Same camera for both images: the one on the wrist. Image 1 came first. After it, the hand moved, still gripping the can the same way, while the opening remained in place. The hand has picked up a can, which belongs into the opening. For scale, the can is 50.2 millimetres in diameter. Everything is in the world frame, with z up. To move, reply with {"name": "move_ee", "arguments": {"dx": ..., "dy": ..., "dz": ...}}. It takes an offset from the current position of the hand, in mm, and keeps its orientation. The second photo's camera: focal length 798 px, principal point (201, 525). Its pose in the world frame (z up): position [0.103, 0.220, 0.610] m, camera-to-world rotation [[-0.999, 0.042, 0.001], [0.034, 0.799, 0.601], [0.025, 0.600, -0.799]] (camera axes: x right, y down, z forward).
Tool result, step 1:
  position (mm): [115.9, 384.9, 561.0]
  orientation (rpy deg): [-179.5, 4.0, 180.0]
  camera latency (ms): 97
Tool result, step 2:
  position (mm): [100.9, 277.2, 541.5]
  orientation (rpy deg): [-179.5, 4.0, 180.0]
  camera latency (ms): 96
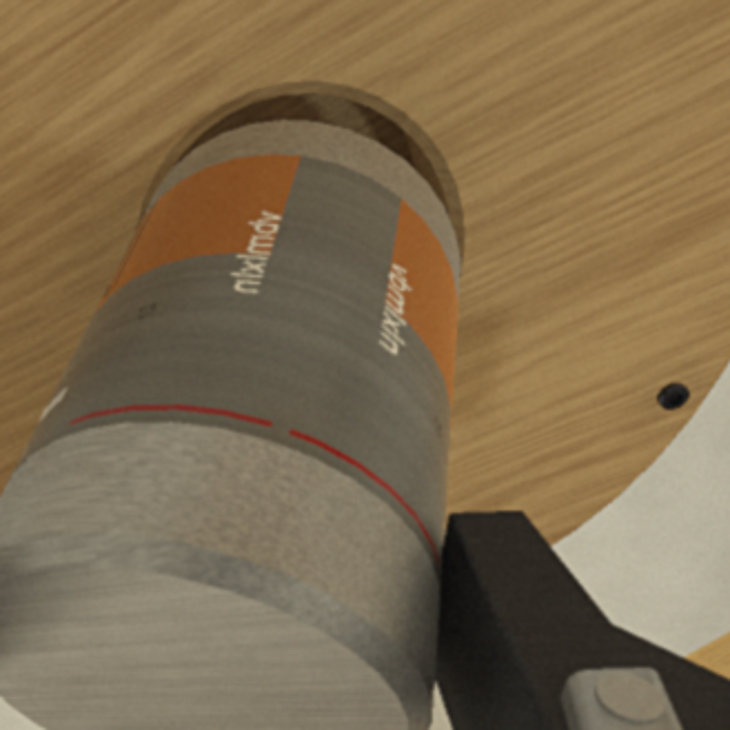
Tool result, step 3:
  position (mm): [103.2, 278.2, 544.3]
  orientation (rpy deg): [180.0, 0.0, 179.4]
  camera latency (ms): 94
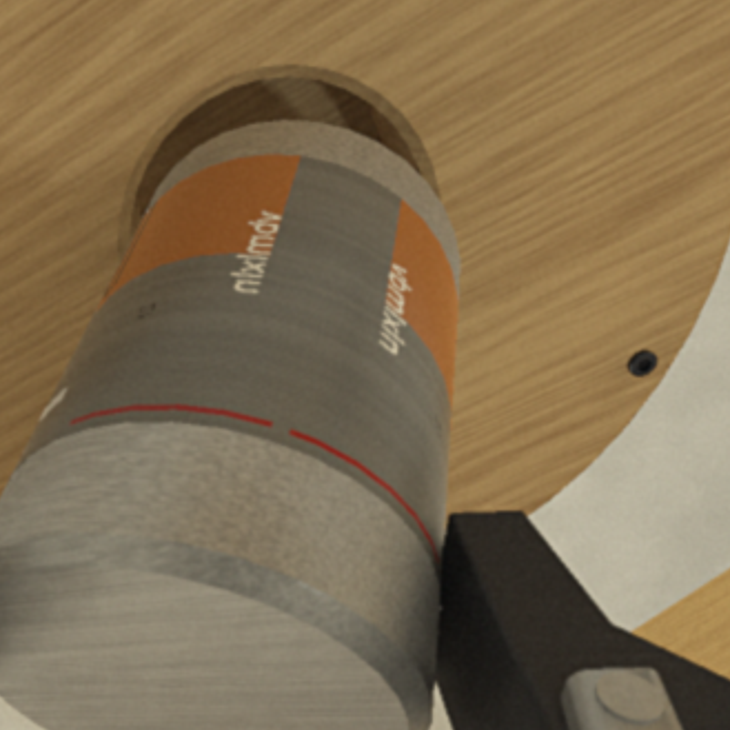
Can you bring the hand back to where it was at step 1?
{"name": "move_ee", "arguments": {"dx": 12.7, "dy": 106.7, "dz": 16.7}}
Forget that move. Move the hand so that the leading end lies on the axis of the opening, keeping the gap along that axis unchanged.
{"name": "move_ee", "arguments": {"dx": 1.2, "dy": 0.1, "dz": 0.0}}
